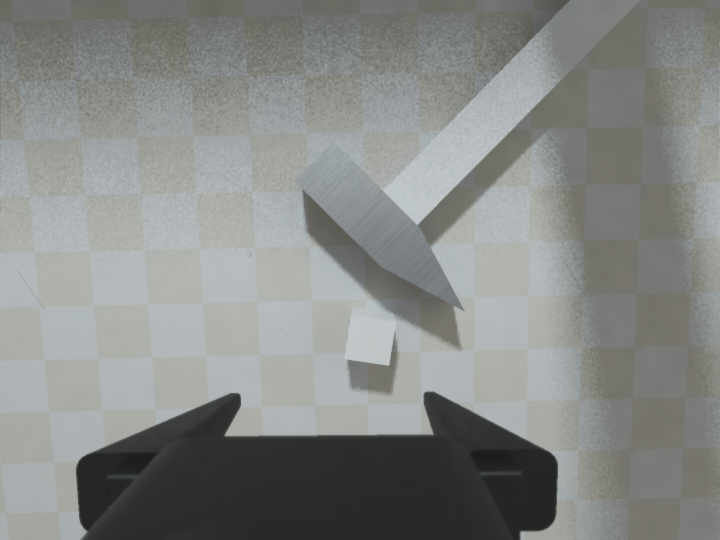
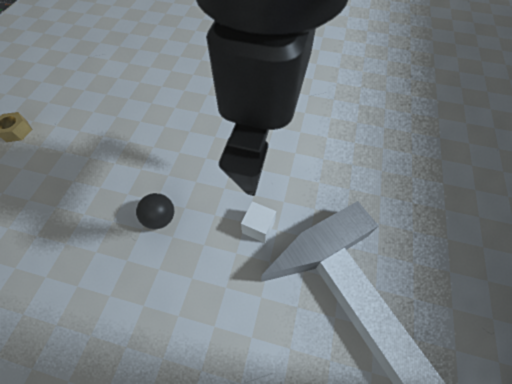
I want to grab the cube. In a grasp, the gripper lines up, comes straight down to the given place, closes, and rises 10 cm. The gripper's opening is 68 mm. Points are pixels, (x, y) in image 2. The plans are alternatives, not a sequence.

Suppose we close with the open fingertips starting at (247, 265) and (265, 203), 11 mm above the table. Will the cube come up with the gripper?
Yes.

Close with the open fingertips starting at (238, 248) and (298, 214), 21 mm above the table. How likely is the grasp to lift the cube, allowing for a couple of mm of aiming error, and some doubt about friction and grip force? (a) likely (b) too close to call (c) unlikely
c

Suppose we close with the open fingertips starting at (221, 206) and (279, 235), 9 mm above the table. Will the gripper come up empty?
No

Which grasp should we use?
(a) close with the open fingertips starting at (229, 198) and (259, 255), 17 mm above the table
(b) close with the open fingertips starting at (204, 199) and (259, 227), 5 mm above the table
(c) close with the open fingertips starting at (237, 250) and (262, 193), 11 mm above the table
(c)

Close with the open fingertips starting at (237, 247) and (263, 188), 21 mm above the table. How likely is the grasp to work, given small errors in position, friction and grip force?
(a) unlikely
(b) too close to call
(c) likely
c
